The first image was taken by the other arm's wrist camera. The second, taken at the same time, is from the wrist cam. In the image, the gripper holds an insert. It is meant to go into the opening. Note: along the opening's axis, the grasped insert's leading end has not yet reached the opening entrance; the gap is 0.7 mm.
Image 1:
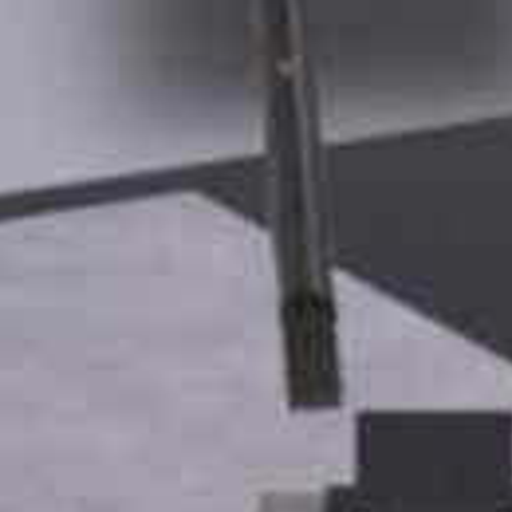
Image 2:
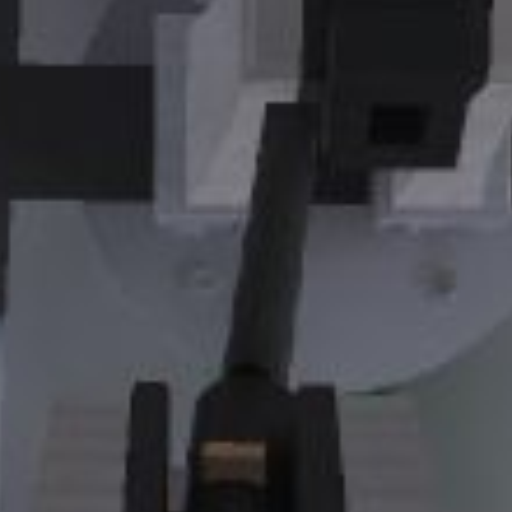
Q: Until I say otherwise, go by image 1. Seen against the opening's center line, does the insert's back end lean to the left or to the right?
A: Left
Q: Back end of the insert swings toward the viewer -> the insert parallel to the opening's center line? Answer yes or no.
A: Yes
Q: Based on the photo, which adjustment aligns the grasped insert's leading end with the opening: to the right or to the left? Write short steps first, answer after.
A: Tip at x=315, y=403, opening at x=434, y=412
Gap along the axis ≈ 0.7 mm
Pushed straight in, it lands at x=315, y=413
Its miss has a component of 118.9 px to the left
Scale that way ≈ 14.34 px/mm
Offset = 118.9 / 14.34 = 8.3 mm
Answer: Right
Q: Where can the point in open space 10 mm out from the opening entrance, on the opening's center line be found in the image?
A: x=434, y=266
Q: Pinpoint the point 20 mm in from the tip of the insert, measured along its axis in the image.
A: x=293, y=139
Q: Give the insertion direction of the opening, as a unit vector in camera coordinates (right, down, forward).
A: [0.00, 1.00, 0.08]
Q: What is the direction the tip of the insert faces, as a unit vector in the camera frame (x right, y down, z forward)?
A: [0.09, 0.98, -0.17]
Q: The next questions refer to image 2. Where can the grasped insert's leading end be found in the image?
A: x=291, y=123
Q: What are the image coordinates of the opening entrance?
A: x=397, y=127
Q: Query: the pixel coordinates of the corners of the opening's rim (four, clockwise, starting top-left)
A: x=371, y=106, x=428, y=107, x=422, y=147, x=366, y=146
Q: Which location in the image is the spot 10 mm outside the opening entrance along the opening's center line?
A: x=402, y=226
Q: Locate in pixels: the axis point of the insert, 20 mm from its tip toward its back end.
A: x=269, y=279
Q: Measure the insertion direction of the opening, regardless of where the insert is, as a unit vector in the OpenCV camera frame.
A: [0.02, -0.86, 0.51]
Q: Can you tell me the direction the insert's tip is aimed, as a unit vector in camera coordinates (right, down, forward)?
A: [0.11, -0.70, 0.70]
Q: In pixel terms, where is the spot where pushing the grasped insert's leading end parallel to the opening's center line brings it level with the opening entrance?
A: x=291, y=116
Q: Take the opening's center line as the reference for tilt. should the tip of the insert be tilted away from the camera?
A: no
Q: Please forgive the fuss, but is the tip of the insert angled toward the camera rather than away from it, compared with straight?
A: No
